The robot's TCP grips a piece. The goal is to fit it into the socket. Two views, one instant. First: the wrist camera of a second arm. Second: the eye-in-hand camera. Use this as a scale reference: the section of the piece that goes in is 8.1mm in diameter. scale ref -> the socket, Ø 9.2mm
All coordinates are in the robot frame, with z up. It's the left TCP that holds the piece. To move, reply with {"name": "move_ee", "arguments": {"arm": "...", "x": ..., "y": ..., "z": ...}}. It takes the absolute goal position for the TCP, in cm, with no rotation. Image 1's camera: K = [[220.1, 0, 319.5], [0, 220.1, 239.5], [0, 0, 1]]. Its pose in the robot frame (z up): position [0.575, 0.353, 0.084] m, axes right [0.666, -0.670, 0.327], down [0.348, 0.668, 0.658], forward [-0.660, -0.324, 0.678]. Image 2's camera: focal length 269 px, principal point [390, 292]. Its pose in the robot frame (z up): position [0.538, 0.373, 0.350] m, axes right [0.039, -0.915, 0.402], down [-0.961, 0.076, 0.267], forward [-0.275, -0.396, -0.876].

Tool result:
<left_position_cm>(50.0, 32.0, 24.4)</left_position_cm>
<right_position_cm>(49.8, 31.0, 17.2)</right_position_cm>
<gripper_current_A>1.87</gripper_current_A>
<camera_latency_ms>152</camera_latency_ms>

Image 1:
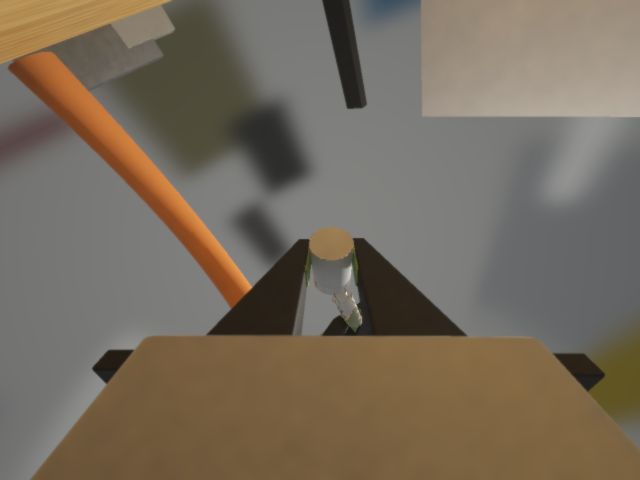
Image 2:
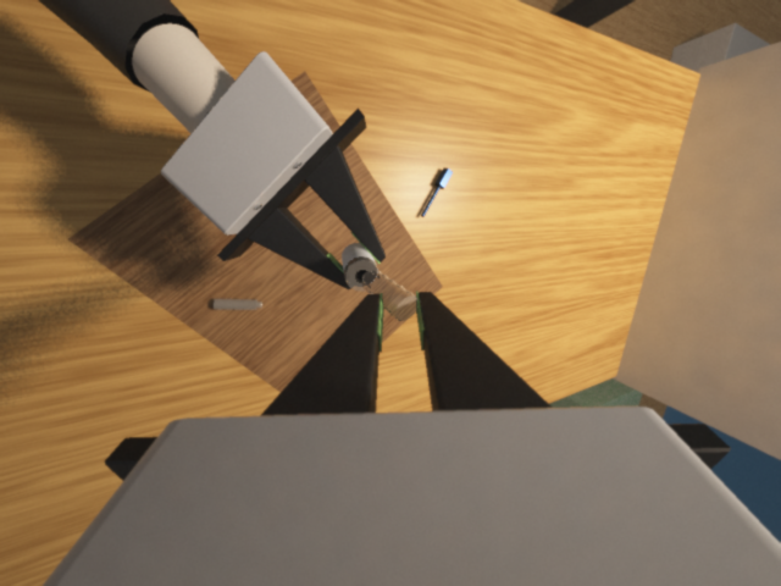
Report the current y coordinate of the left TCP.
32.0
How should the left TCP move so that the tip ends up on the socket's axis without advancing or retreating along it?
{"name": "move_ee", "arguments": {"arm": "left", "x": 49.5, "y": 32.2, "z": 24.3}}
